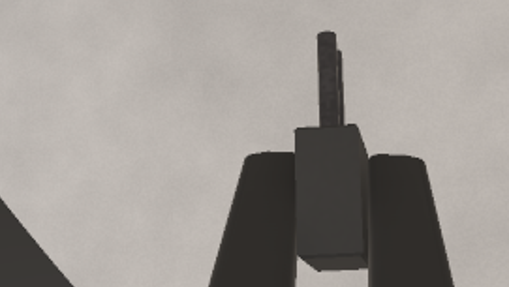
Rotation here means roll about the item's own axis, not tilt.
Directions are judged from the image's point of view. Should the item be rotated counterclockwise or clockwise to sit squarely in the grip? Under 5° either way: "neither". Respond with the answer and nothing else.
clockwise
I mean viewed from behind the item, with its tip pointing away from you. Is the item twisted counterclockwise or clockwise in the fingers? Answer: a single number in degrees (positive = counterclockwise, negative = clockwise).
7
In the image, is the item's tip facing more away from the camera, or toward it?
away
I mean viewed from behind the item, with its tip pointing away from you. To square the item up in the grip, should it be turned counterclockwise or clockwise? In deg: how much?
clockwise, 7°
